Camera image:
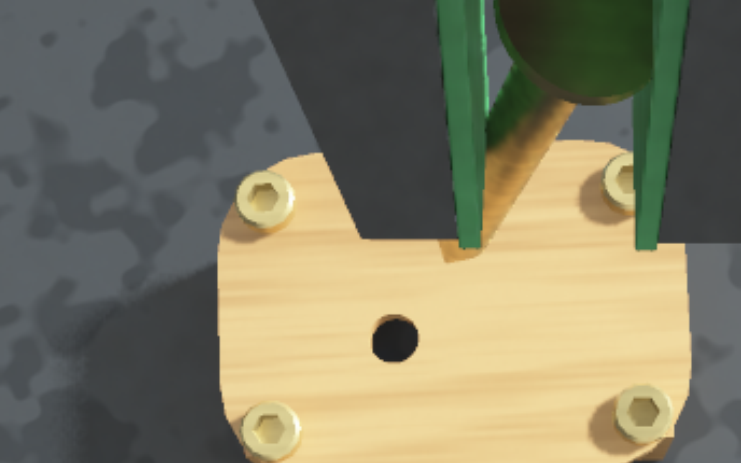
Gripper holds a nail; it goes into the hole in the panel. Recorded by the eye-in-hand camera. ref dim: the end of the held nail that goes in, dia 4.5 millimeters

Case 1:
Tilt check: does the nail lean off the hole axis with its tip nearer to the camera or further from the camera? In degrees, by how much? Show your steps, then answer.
Tip at [447, 259]
30 mm back along its center line: [536, 98]
If it were straight, that would be at [403, 78]
The difference has a component of 52.9 px nearer to the camera
At about 15.64 px/mm, that's 52.9 / 15.64 = 3.4 mm
Its back end leans asin(3.4 / 30) = 7° that way, so its tip points further from the camera
Answer: 7° further
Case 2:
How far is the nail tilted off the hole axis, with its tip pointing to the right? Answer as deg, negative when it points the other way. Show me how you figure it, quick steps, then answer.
Tip at [447, 259]
30 mm back along its center line: [536, 98]
If it were straight, that would be at [403, 78]
The difference has a component of 120.5 px to the right
At about 16.24 px/mm, that's 120.5 / 16.24 = 7.4 mm
Its back end leans asin(7.4 / 30) = 14° that way, so its tip points to the left
Answer: -14
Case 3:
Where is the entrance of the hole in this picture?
[393, 338]
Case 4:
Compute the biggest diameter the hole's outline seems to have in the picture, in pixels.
50
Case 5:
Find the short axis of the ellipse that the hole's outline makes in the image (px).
49
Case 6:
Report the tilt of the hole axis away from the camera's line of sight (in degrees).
19
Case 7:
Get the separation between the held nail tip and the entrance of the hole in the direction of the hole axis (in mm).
21.2
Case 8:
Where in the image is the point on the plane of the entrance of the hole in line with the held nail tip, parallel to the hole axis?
[465, 333]
